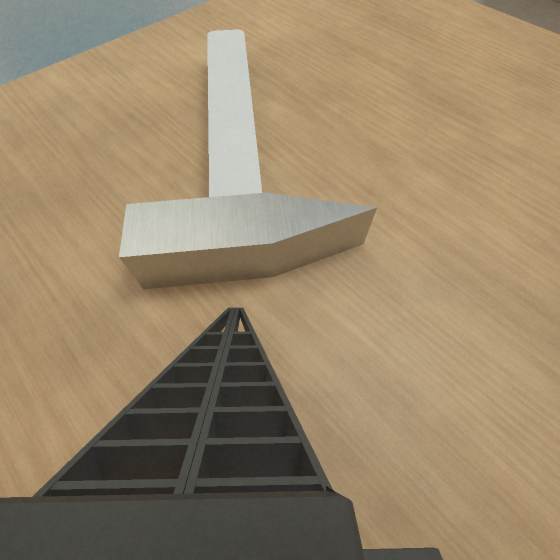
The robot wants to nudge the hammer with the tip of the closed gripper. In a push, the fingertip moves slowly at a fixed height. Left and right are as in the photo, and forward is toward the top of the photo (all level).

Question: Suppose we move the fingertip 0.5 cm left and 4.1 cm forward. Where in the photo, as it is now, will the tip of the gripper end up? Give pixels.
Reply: (231, 236)

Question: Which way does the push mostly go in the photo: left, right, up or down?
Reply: up

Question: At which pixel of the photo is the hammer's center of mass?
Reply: (231, 225)

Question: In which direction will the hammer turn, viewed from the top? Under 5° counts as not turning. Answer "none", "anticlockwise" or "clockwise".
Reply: none

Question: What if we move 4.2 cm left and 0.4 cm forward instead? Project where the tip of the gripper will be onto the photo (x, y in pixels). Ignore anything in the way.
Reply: (143, 303)
